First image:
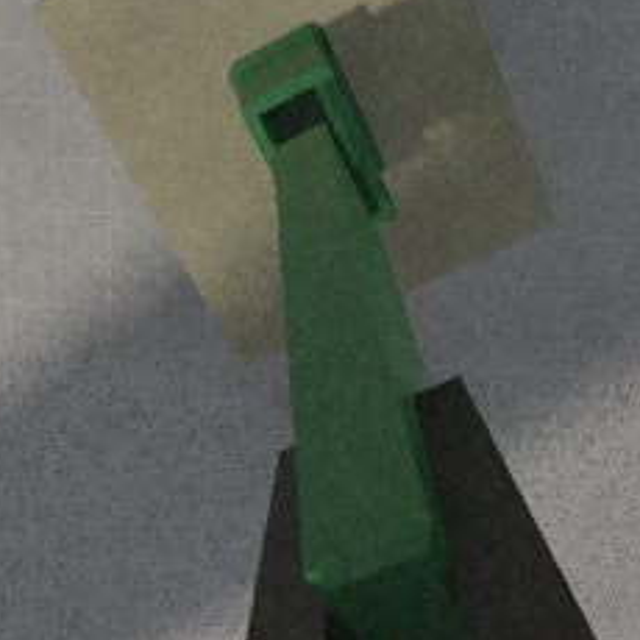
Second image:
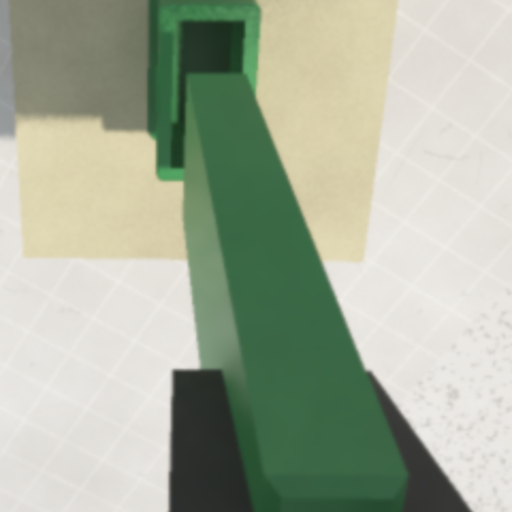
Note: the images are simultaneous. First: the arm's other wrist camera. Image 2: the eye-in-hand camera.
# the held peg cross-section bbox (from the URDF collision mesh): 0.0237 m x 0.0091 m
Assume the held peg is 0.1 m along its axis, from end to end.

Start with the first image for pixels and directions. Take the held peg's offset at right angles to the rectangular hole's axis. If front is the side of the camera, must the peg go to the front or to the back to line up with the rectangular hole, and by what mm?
To the back, 1.5 mm.

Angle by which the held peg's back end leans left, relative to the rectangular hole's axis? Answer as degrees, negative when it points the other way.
1

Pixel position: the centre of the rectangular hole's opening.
[321, 164]

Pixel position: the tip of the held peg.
[329, 198]

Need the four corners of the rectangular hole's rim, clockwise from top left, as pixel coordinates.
[257, 115], [320, 82], [381, 211], [322, 240]

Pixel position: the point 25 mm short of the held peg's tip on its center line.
[343, 258]

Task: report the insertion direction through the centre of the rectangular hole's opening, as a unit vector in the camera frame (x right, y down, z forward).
[0.00, -0.48, 0.88]

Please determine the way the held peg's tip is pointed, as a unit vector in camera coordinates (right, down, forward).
[0.02, -0.48, 0.87]

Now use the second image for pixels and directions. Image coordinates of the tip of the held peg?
[212, 146]

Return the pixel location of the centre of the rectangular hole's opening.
[206, 97]

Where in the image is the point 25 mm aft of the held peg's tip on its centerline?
[226, 205]

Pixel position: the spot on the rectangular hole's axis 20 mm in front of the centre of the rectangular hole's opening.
[212, 131]

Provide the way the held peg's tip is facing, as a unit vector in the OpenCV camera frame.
[0.02, -0.48, 0.87]

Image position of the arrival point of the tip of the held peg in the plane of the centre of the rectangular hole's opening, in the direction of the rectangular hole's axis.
[206, 105]

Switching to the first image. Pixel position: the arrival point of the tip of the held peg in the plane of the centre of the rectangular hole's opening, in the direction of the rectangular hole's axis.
[317, 157]

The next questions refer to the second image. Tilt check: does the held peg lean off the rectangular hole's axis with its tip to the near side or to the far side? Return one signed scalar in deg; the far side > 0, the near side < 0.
-1

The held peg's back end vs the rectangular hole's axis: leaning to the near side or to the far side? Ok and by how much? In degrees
Far side, 1°
